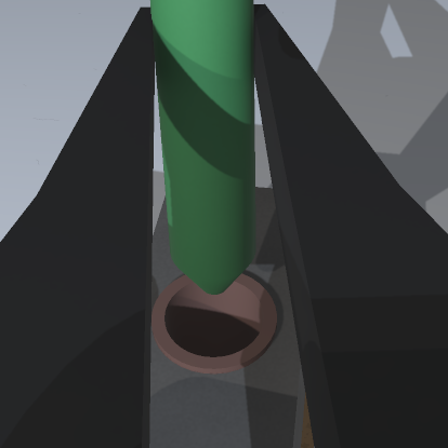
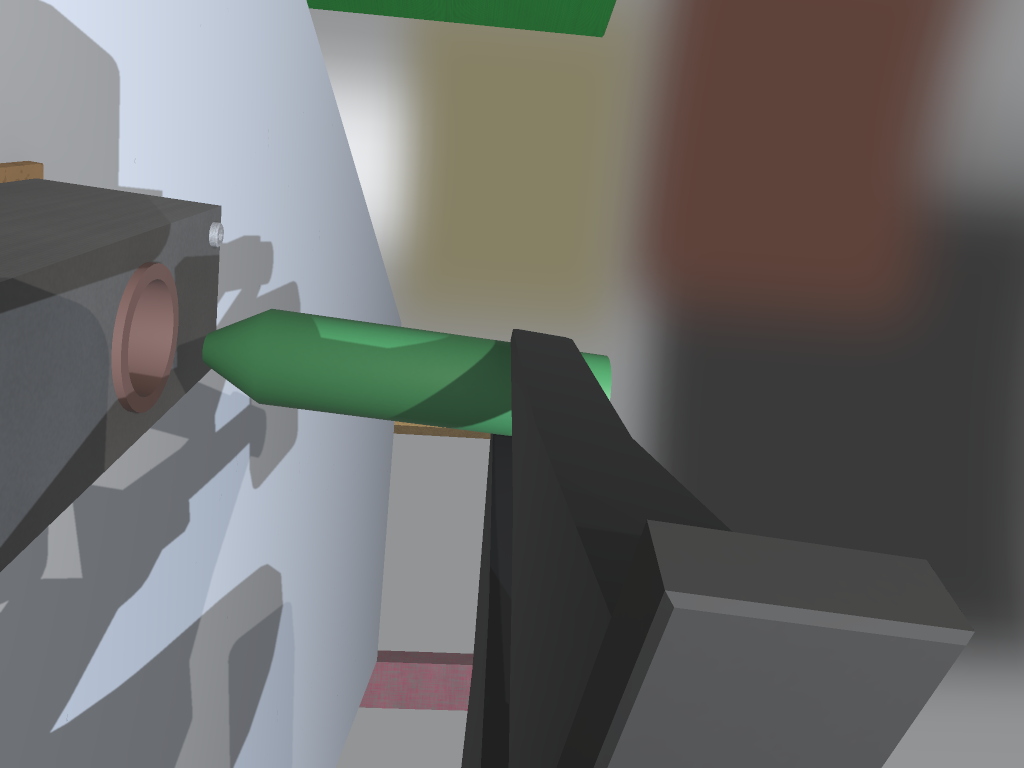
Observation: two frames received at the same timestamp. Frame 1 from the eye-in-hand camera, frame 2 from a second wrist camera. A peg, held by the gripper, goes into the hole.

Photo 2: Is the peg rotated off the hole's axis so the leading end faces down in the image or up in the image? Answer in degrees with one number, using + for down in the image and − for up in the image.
0
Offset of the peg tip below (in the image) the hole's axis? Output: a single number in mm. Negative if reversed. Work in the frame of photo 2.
0.5
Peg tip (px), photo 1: (214, 284)
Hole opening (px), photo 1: (213, 315)
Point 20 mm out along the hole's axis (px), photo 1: (210, 245)
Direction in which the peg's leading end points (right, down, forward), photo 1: [0.05, 0.86, 0.50]
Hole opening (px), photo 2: (152, 338)
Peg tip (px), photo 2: (207, 348)
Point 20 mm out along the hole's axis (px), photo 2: (268, 353)
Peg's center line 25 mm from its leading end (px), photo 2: (350, 367)
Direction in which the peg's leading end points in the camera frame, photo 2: [-0.99, -0.13, -0.10]
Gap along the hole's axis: 9.4 mm
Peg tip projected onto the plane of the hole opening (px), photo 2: (152, 341)
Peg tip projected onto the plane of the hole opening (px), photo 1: (216, 316)
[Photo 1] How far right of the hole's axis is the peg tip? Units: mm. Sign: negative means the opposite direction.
0.5
